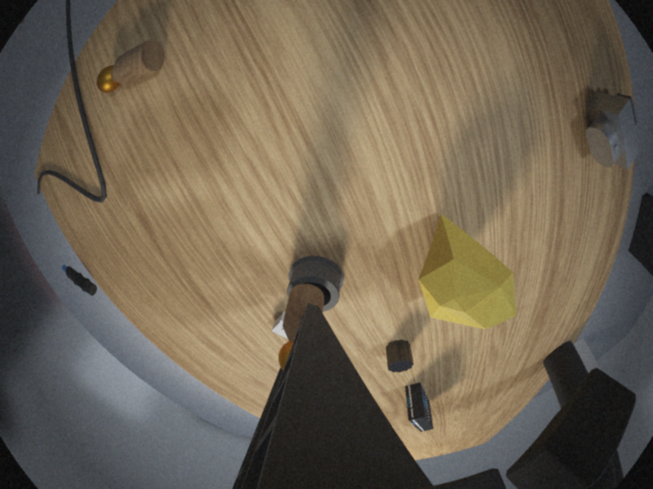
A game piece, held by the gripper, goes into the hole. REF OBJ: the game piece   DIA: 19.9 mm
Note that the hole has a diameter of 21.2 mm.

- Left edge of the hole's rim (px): (295, 292)
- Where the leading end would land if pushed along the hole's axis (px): (307, 293)
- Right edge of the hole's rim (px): (330, 299)
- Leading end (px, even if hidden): (306, 296)
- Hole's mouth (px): (312, 295)
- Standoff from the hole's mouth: 1.8 mm

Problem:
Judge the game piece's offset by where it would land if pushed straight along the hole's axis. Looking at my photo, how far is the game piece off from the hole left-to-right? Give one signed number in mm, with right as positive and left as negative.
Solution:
-3.4 mm

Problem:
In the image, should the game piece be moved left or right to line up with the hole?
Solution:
Right
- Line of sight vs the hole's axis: 46°
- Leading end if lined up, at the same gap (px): (312, 298)
